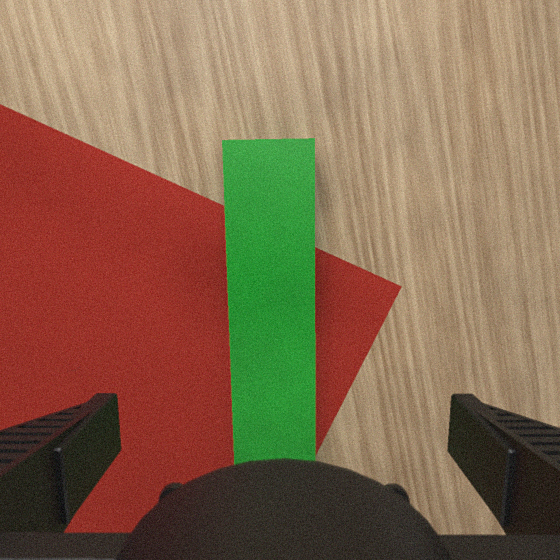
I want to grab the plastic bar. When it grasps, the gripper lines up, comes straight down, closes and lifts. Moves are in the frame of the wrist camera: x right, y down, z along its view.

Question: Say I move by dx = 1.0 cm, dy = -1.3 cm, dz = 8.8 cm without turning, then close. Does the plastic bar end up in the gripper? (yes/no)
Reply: yes
